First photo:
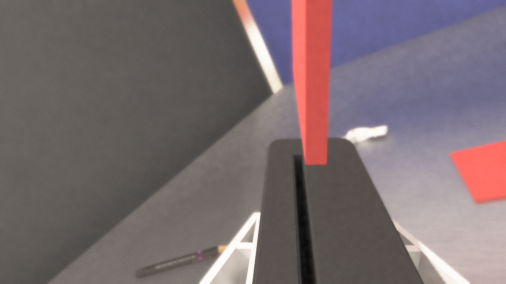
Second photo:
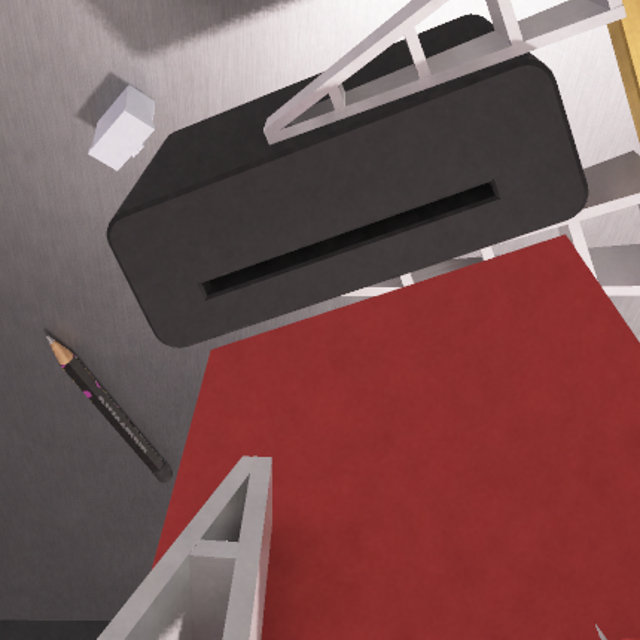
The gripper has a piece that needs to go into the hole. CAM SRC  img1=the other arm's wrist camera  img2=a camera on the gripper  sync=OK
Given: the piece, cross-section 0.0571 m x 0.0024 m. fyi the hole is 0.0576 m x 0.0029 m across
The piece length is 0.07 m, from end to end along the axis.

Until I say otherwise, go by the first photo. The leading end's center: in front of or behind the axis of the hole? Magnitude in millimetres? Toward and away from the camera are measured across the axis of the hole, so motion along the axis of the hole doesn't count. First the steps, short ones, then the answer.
The first photo: leading end at (302, 99), hole at (302, 202)
The second photo: leading end at (381, 301), hole at (342, 242)
Let g be the gap along the axis, d the offset away from the first photo's camera, and s the offset to the right in the first photo
s ≈ 0.2 mm
In the first photo it looks 20.5 mm out along the axis: 0.82 g + 0.58 d = 20.5
In the second photo it looks 5.6 mm across the axis (right is positive): -0.96 d - 0.27 s = 5.6
Solving: g = 29.2 mm, d = -5.9 mm
Answer: In front, 5.9 mm
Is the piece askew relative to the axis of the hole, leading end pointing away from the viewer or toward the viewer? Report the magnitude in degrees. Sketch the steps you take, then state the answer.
If it were straight, the piece would be seen about 74° from end-on
It's seen about 74° from end-on
Its back end leans 74 - 74 = 0°
Answer: 0 degrees
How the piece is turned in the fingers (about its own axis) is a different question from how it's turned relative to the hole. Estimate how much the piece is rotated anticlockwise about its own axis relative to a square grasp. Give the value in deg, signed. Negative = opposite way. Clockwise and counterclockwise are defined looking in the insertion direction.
22
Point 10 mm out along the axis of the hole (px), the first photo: (302, 168)
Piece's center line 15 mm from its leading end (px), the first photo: (302, 19)
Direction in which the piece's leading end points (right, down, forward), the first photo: [0.07, 0.92, 0.40]
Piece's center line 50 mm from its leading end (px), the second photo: (406, 518)
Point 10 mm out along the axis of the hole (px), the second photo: (343, 263)
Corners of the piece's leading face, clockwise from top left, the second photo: (211, 349), (564, 233), (569, 248), (217, 361)
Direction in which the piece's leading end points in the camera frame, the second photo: [0.12, -0.37, 0.92]
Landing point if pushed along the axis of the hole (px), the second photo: (372, 232)
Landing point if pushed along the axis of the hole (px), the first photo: (303, 216)
